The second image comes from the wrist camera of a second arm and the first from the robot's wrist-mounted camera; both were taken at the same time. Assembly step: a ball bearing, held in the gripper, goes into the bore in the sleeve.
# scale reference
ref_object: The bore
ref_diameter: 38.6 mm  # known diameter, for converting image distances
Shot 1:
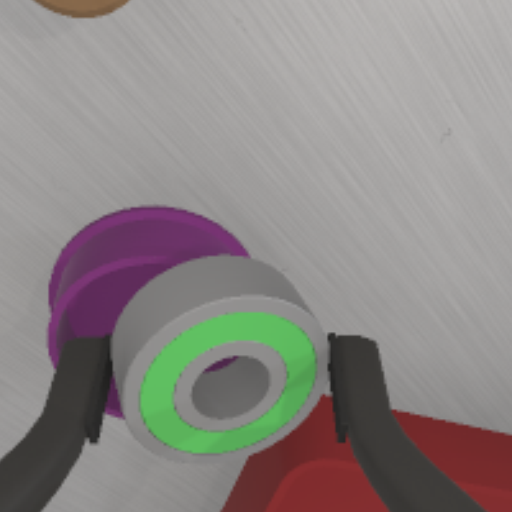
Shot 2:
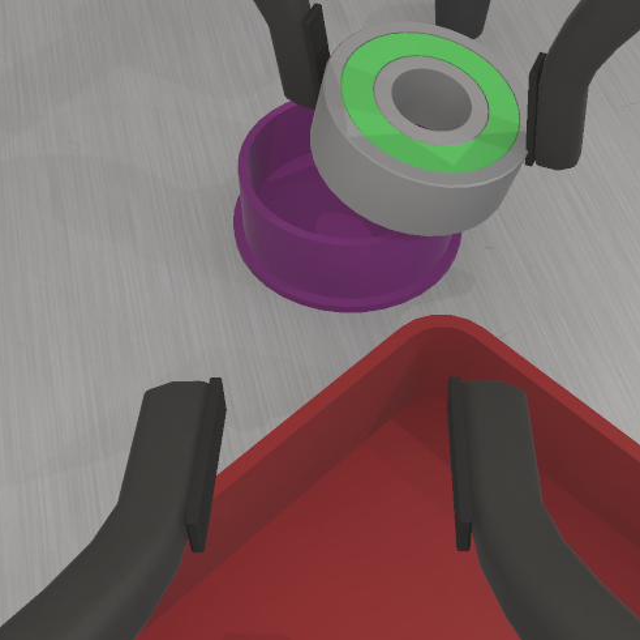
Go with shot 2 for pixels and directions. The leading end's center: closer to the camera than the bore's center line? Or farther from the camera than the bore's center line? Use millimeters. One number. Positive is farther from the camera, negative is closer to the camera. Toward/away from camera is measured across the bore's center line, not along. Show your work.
Shot 2: leading end at (411, 152), bore at (349, 163)
Shot 1: leading end at (211, 342), bore at (156, 347)
Let g be the gap along the axis, d the offset away from shot 2's camera, and s the offset to the right in shot 2
s ≈ 11.5 mm
In shot 2 it looks 2.3 mm out along the axis: 0.73 g + 0.68 d - 0.03 s = 2.3
In shot 1 it looks -1.3 mm out along the axis: 0.61 g - 0.69 d - 0.38 s = -1.3
Solving: g = 4.3 mm, d = -0.7 mm
=> -0.7
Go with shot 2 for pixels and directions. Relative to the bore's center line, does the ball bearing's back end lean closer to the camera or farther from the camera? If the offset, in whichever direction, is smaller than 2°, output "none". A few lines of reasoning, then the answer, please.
If it were straight, the ball bearing would be seen about 48° from end-on
It's seen about 44° from end-on
Its back end leans 48 - 44 = 4° closer to the camera, so its leading end points farther from the camera
=> closer
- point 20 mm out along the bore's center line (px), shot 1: (153, 418)
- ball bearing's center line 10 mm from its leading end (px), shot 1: (225, 375)
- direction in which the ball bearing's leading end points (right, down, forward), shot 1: [-0.31, -0.58, 0.75]
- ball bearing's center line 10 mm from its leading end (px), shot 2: (426, 114)
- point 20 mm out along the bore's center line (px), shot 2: (351, 75)
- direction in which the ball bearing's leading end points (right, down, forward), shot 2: [-0.24, 0.48, 0.84]
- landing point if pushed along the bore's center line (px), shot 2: (410, 169)
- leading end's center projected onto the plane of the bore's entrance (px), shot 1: (210, 329)
